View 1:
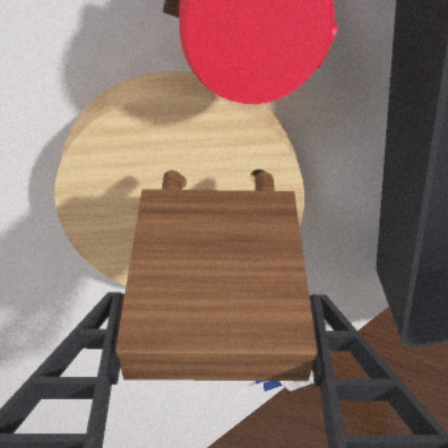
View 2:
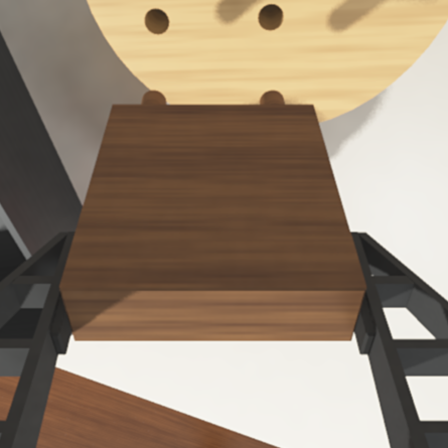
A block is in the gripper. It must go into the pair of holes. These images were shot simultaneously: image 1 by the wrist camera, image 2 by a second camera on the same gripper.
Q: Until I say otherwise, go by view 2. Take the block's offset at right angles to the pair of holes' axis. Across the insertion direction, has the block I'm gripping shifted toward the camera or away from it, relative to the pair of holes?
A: It has shifted away from the camera.
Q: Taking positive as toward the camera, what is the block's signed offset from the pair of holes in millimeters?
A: -15 mm
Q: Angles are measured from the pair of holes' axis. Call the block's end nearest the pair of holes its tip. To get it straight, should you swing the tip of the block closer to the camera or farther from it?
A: closer
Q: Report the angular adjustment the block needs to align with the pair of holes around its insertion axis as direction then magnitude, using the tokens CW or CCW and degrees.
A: CCW 3
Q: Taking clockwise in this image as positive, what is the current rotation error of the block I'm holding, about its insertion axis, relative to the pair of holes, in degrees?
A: +3°
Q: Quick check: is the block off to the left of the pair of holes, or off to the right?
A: It's off to the right.
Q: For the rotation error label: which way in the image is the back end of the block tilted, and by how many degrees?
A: Right, 3°
